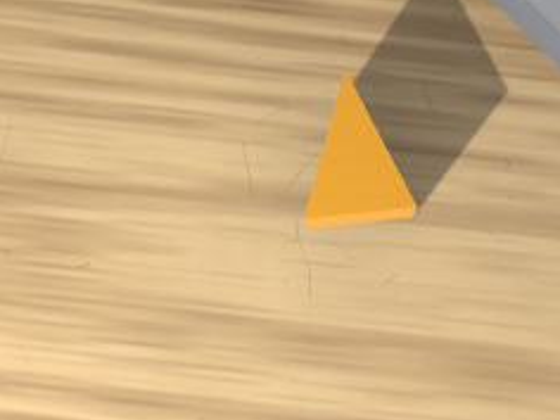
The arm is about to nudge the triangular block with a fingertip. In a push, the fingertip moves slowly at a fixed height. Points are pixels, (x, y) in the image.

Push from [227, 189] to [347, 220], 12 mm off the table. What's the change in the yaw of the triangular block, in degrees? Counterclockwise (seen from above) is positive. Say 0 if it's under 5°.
51
